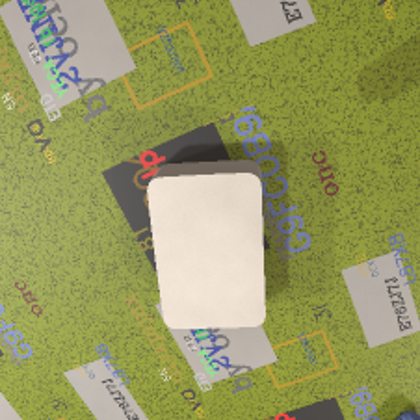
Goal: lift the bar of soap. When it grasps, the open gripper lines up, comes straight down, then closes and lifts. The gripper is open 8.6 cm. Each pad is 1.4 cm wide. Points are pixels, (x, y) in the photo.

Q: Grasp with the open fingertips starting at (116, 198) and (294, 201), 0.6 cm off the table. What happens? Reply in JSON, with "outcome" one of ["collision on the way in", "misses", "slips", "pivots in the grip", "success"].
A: {"outcome": "success"}
